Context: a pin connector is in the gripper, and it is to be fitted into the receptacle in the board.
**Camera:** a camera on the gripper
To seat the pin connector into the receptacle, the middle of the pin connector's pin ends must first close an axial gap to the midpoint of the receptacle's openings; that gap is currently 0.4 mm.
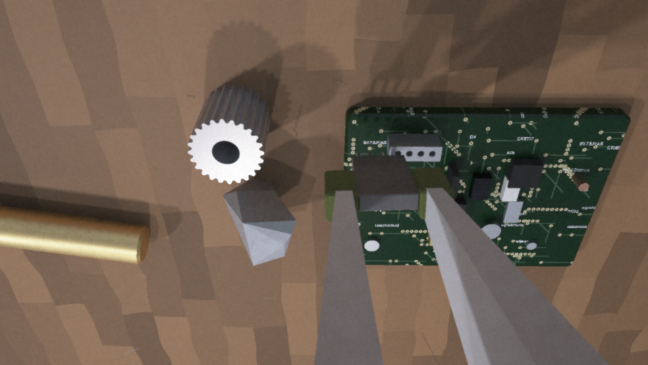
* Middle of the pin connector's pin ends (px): (375, 153)
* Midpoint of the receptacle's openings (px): (415, 154)
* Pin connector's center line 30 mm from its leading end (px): (387, 198)
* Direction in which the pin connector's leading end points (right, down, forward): [0.00, -0.42, 0.91]
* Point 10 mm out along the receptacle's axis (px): (420, 173)
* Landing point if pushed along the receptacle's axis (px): (375, 153)
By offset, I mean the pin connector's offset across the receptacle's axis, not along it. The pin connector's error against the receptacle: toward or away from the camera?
Toward
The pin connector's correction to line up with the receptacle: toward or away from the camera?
Away
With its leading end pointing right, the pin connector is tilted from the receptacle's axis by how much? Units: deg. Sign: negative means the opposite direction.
-3.4
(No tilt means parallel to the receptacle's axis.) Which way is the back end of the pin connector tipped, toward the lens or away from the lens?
Toward the lens
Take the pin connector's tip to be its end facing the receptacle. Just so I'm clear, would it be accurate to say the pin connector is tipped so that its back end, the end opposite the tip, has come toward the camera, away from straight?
Yes
